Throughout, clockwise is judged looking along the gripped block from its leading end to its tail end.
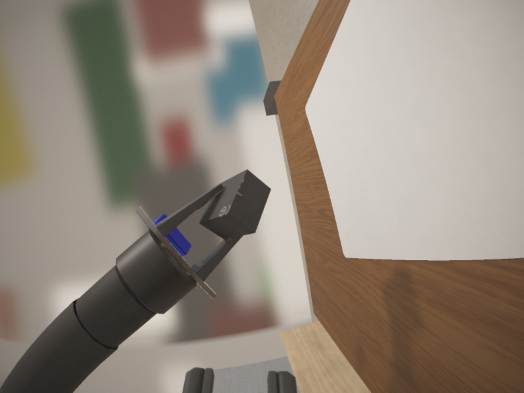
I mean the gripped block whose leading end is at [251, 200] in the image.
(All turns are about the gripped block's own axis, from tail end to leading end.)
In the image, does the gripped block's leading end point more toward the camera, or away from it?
toward
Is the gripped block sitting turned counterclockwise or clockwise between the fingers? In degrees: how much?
counterclockwise, 19.1 deg
